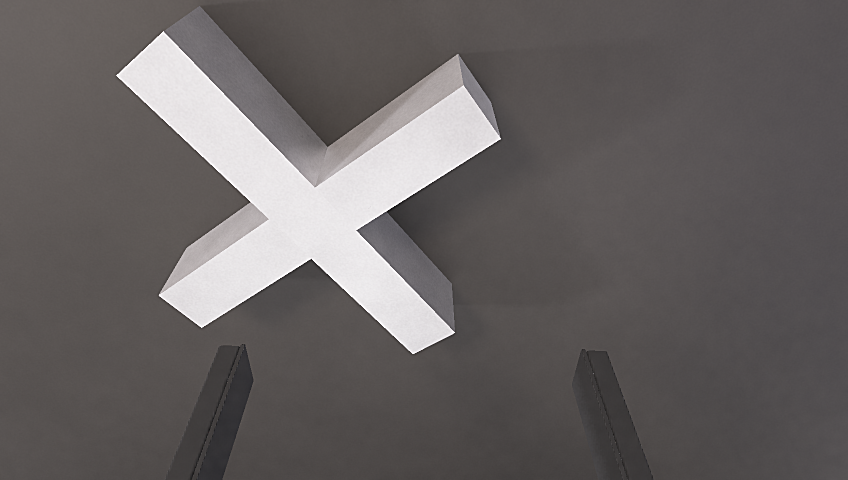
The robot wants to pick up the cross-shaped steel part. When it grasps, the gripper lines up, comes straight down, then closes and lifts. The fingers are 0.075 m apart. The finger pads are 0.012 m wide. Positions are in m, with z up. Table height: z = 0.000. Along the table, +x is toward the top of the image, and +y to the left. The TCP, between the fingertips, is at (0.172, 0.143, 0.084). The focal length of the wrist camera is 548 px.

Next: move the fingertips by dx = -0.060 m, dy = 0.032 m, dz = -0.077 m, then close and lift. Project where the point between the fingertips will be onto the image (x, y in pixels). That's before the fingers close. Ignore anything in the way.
(339, 320)

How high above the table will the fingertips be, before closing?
0.007 m

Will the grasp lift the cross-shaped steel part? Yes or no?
No
